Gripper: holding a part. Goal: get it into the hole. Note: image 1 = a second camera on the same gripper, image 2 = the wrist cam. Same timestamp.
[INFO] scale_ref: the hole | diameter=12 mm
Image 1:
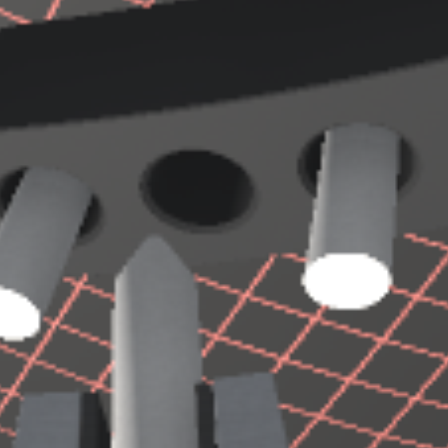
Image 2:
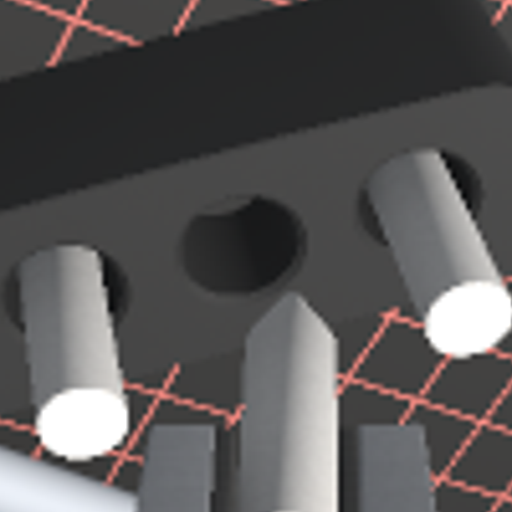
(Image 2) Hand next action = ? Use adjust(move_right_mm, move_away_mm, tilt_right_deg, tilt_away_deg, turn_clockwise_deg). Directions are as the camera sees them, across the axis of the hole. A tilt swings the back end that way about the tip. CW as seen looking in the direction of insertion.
adjust(-3.2, -0.8, 11, 5, 0)
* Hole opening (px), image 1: [199, 192]
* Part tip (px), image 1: [154, 241]
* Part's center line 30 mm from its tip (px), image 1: [159, 443]
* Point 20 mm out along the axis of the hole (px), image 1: [166, 308]
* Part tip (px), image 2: [291, 301]
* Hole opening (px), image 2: [241, 251]
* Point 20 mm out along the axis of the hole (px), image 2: [278, 376]
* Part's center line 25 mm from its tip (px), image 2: [288, 472]
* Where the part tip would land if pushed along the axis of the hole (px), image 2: [273, 248]
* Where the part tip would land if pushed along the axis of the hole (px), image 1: [170, 192]
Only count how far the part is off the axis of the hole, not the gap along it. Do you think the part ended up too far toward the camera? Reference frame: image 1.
No
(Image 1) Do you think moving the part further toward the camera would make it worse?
No
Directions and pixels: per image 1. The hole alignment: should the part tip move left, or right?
Right
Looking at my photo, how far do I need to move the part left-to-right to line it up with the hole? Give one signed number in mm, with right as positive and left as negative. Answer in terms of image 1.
+3 mm
